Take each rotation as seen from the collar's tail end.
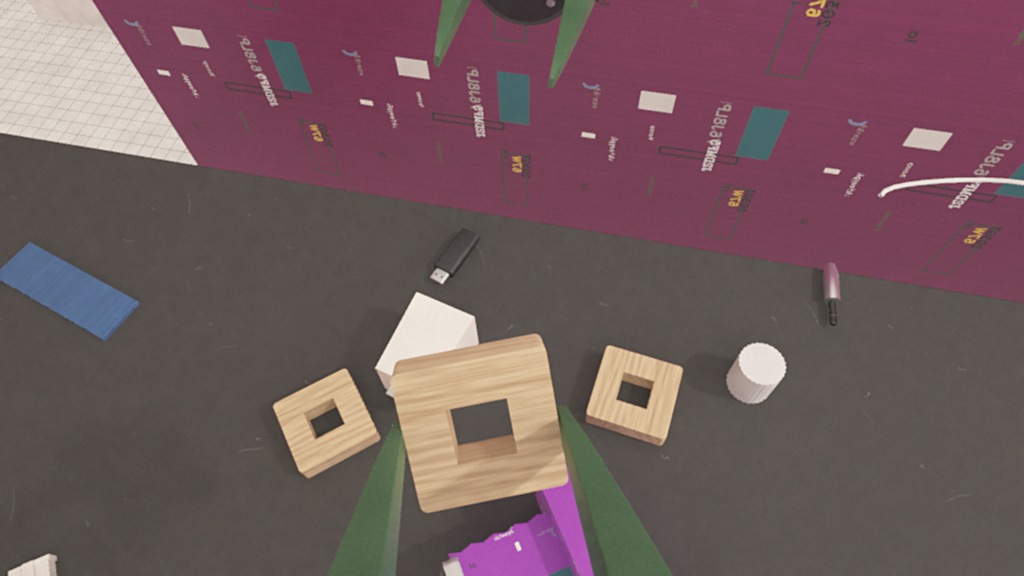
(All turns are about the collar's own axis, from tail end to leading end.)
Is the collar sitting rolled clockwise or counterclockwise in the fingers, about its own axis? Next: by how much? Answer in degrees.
counterclockwise, 7 deg

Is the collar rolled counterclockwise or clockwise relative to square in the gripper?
counterclockwise
